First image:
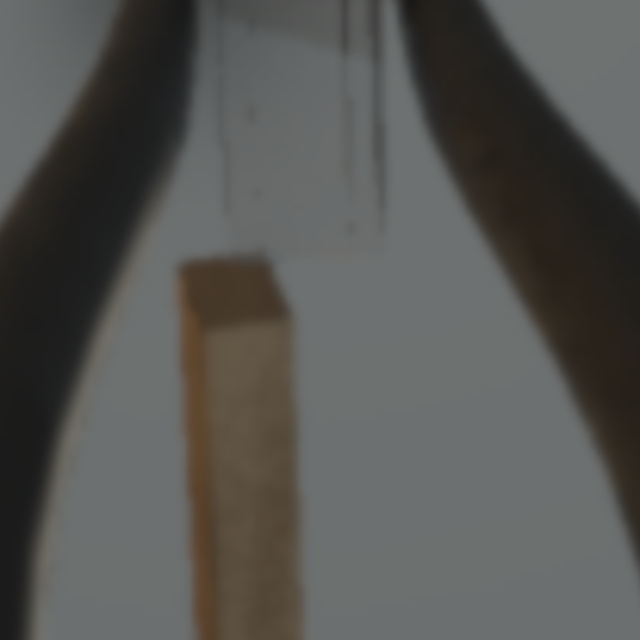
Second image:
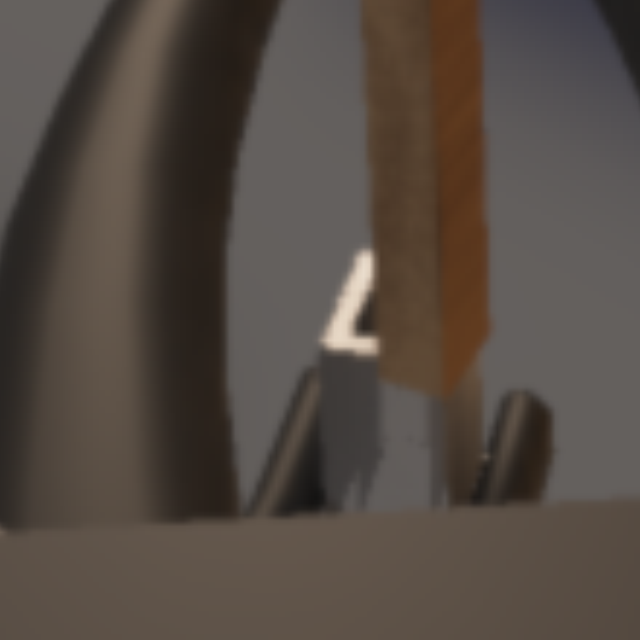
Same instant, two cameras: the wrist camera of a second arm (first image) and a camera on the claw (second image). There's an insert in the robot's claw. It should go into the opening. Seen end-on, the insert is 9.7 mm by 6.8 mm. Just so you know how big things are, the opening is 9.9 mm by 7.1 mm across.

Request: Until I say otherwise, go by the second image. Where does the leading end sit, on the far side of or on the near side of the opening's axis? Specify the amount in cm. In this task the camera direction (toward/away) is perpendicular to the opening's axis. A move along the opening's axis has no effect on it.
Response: 0.92 cm to the near side
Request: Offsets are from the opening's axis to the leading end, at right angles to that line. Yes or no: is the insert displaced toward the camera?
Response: Yes
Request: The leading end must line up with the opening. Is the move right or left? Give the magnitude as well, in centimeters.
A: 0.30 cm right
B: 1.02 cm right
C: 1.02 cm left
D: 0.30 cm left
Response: D
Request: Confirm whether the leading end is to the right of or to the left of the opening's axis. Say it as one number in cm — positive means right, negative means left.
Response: 0.30
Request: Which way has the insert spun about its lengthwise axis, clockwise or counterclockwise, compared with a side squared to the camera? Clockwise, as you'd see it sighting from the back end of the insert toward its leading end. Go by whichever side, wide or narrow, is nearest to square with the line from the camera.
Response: Clockwise
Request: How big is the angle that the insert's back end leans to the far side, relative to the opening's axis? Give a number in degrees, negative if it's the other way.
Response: 0
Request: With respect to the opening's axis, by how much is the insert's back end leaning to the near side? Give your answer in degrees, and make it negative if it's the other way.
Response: 0
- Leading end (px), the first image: (233,288)
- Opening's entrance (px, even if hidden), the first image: (303,210)
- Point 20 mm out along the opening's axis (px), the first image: (310,435)
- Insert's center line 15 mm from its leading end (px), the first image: (241,463)
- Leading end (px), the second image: (434,356)
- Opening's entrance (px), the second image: (399,305)
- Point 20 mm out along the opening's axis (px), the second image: (390,113)
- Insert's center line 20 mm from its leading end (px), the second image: (427,157)
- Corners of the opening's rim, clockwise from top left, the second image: (376,267), (448,276), (423,345), (347,335)
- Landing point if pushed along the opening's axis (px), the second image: (435,371)
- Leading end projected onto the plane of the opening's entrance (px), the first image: (233,270)
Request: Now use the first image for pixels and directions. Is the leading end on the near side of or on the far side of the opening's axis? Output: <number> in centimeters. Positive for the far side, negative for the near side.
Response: -0.81
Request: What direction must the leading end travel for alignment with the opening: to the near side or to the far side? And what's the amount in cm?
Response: 0.81 cm to the far side
